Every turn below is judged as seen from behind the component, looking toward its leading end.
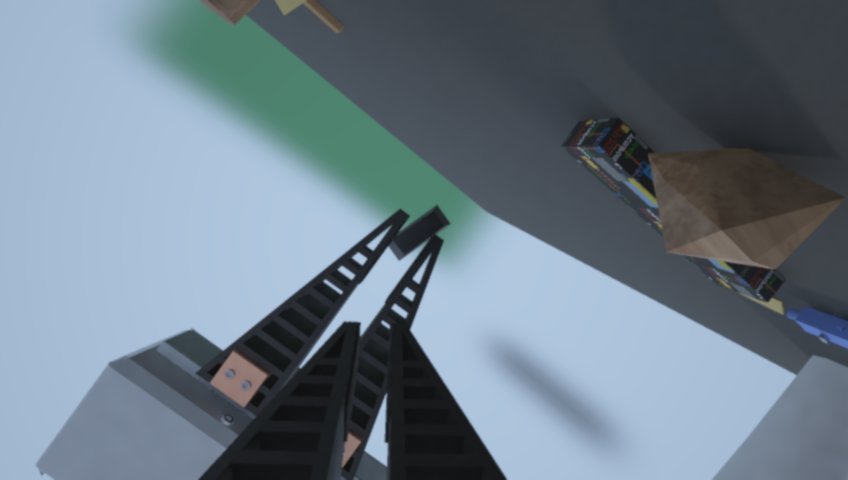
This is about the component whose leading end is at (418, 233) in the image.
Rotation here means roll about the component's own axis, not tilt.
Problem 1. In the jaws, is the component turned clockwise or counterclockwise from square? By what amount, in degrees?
counterclockwise, 18 degrees
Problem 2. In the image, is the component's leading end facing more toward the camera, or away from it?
toward
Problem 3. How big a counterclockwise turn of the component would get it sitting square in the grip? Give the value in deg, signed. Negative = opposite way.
-18
